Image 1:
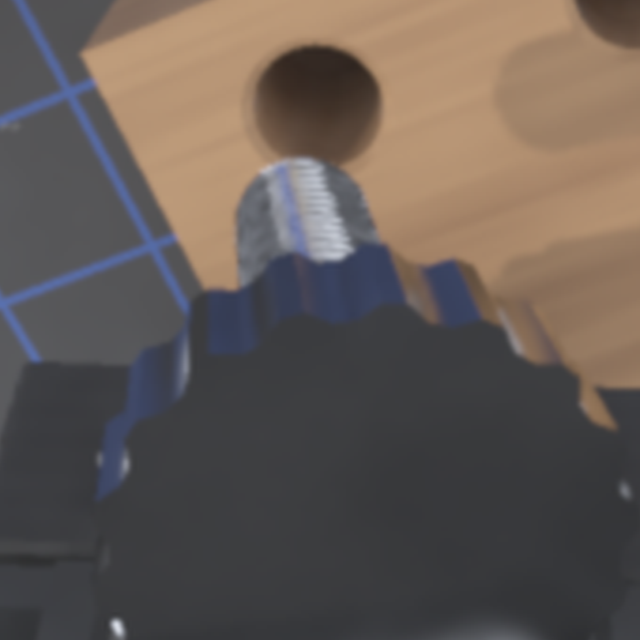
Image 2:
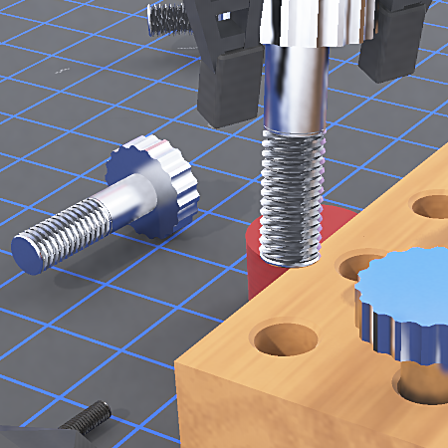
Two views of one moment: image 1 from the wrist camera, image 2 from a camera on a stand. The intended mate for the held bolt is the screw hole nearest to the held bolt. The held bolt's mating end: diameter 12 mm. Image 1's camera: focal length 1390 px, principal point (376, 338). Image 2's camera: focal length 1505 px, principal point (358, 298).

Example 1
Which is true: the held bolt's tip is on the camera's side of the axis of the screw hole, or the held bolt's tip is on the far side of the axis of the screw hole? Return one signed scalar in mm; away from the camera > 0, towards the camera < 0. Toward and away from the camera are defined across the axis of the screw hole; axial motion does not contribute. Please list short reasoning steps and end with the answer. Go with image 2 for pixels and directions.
Image 2: tip at (289, 257), screw hole at (285, 335)
Image 1: tip at (302, 220), screw hole at (317, 111)
Let g be the gap along the axis, d the offset away from image 2's camera, and s the offset to the right in image 2
s ≈ 1.3 mm
In image 2 it looks 15.0 mm out along the axis: 0.84 g + 0.54 d = 15.0
In image 1 it looks 9.4 mm out along the axis: 0.34 g - 0.86 d + 0.39 s = 9.4
Solving: g = 19.5 mm, d = -2.6 mm
Answer: -2.6
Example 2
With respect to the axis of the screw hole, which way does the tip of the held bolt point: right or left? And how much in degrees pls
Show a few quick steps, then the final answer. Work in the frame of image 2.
Tip at (289, 257)
30 mm back along its center line: (295, 106)
If it were straight, that would be at (285, 114)
The difference has a component of 10.4 px right
At about 5.46 px/mm, that's 10.4 / 5.46 = 1.9 mm
Its back end leans asin(1.9 / 30) = 4° that way, so its tip points left
Answer: Left, 4°
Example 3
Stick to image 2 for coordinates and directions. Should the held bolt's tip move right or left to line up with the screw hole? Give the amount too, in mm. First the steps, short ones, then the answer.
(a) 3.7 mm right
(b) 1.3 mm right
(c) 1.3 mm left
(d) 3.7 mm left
Tip at (289, 257), screw hole at (285, 335)
Gap along the axis ≈ 19.4 mm
Pushed straight in, it lands at (292, 342)
Its miss has a component of 6.5 px right
Scale that way ≈ 5.01 px/mm
Offset = 6.5 / 5.01 = 1.3 mm
Answer: c
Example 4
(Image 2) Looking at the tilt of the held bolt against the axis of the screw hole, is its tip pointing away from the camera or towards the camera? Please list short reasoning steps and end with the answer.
Tip at (289, 257)
30 mm back along its center line: (295, 106)
If it were straight, that would be at (285, 114)
The difference has a component of 9.5 px away from the camera
At about 2.23 px/mm, that's 9.5 / 2.23 = 4.3 mm
Its back end leans asin(4.3 / 30) = 8° that way, so its tip points towards the camera
Answer: Towards
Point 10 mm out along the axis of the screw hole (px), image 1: (311, 149)
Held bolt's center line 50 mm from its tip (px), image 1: (364, 529)
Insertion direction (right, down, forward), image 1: [0.02, -0.49, 0.87]
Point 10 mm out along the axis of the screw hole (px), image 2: (284, 293)
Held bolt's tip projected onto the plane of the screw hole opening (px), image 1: (314, 139)
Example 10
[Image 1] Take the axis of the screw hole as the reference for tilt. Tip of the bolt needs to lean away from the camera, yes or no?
No
